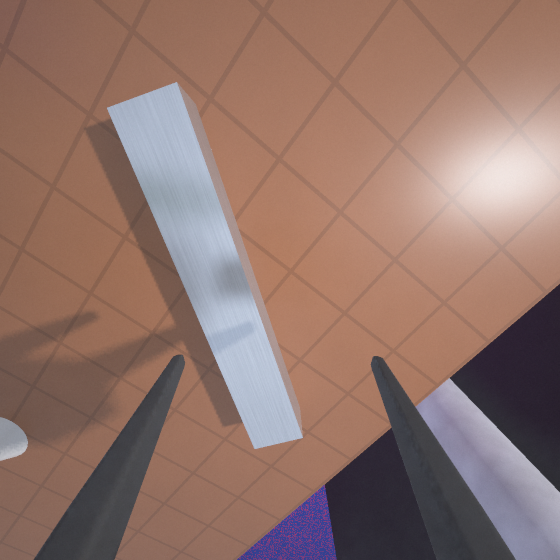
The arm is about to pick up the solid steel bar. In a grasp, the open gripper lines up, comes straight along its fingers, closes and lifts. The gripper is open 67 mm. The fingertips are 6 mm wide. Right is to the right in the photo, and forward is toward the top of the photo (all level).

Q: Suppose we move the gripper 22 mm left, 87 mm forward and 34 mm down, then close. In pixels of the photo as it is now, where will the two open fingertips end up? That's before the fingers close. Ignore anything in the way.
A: (134, 111) and (307, 113)

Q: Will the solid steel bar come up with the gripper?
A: No
